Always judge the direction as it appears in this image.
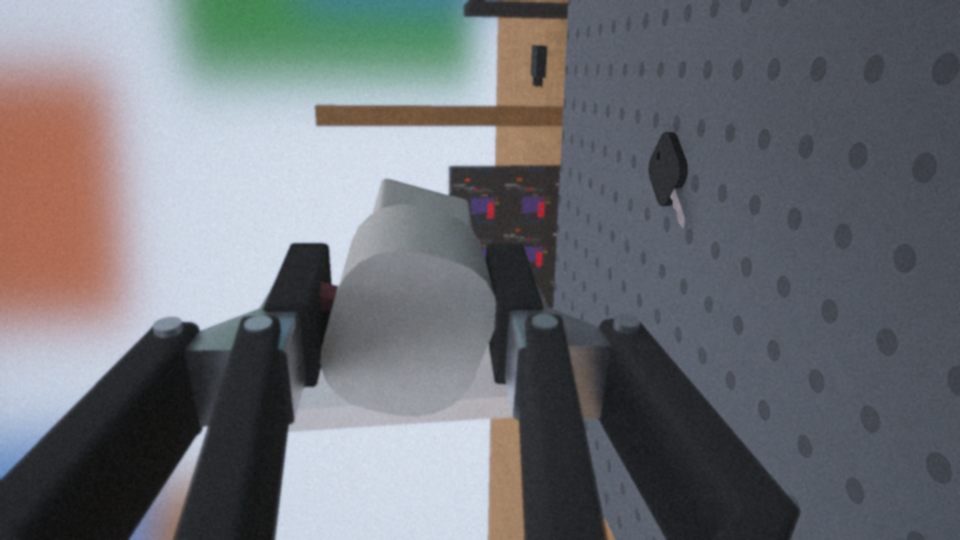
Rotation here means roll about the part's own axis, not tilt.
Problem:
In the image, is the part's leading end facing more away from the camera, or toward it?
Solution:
Away
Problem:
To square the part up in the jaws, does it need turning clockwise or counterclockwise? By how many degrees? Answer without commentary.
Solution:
16° counterclockwise
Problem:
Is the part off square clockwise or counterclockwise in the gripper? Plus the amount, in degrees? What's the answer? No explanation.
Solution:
16° clockwise
